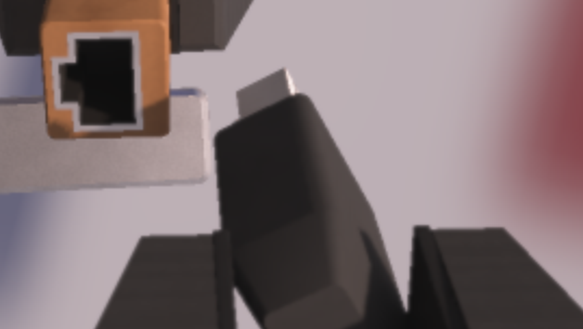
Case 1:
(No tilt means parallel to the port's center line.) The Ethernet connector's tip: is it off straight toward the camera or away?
Away, by 2.6°.
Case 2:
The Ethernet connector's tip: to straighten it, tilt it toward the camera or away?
Toward, by 2.6°.
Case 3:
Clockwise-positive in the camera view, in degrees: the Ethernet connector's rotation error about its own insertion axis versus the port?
-27.2°
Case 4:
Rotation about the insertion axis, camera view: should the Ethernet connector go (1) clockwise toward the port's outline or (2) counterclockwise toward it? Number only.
1
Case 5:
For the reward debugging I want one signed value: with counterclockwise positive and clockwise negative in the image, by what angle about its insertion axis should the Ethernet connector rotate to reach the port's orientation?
-27.2°
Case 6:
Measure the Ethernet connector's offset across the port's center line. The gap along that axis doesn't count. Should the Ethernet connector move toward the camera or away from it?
toward
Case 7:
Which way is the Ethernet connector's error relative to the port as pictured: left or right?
Right
